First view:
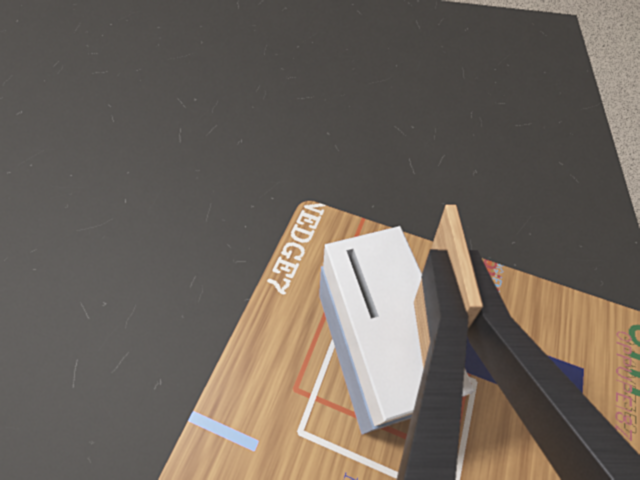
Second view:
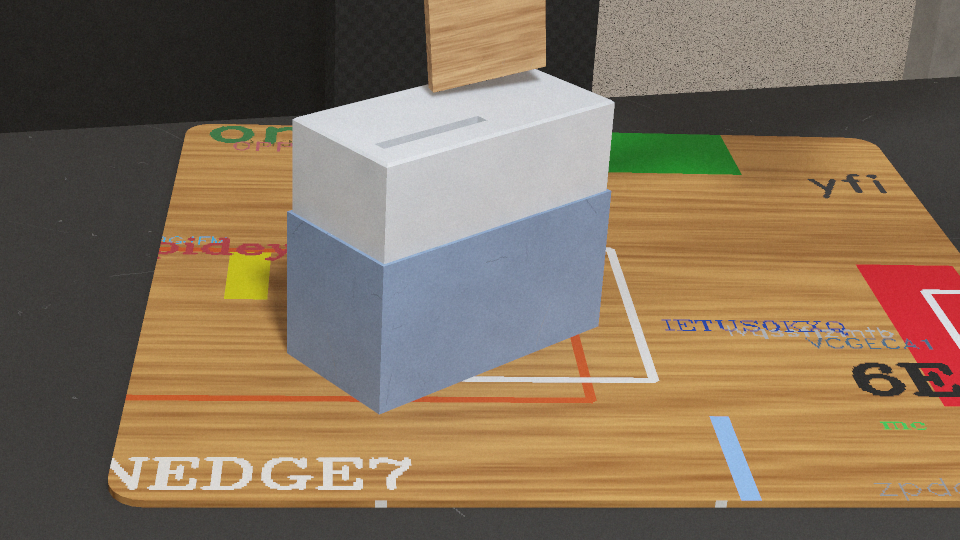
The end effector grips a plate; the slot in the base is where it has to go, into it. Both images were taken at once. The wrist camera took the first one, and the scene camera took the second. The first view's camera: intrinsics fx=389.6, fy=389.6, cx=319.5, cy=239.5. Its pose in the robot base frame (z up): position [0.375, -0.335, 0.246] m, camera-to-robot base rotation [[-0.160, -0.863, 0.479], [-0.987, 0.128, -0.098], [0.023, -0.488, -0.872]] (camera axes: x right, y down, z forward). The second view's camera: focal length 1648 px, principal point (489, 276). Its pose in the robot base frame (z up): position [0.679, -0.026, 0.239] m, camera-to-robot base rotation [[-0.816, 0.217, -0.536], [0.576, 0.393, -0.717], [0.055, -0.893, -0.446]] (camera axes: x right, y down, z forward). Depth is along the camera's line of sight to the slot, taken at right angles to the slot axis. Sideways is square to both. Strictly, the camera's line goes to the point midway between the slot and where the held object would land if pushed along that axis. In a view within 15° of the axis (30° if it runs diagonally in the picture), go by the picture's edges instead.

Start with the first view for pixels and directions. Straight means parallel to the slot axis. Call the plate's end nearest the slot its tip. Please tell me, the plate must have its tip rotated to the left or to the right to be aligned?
To the left.
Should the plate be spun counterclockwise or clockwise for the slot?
Counterclockwise
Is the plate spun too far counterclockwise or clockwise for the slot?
Clockwise
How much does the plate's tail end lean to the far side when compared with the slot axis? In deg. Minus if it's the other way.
4
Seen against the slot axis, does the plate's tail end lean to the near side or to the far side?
far side
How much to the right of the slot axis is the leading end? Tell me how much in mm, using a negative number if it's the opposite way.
35.8
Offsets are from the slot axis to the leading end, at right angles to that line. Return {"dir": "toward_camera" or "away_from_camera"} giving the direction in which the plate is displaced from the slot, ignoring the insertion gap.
{"dir": "toward_camera"}
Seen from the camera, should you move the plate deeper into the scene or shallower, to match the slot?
Deeper
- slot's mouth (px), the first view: (361, 281)
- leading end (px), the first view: (422, 339)
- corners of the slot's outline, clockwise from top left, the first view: (345, 250), (353, 248), (379, 316), (370, 318)
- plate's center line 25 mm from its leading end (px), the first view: (433, 314)
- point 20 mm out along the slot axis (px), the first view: (367, 263)
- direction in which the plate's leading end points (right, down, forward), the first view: [0.04, 0.59, 0.81]
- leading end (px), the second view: (487, 77)
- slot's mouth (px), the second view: (432, 131)
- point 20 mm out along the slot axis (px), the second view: (435, 61)
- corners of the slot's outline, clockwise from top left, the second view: (374, 144), (477, 115), (487, 120), (383, 148)
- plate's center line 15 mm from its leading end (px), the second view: (486, 29)
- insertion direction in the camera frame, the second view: [-0.06, 0.89, 0.45]
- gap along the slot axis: 4.0 mm
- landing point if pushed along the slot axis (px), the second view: (487, 90)
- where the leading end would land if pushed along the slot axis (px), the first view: (420, 341)
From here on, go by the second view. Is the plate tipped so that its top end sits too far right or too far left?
left
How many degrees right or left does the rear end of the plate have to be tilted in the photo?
5° right.
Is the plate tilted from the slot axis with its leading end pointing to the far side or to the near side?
far side
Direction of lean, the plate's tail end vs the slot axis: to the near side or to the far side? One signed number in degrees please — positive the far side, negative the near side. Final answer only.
-6
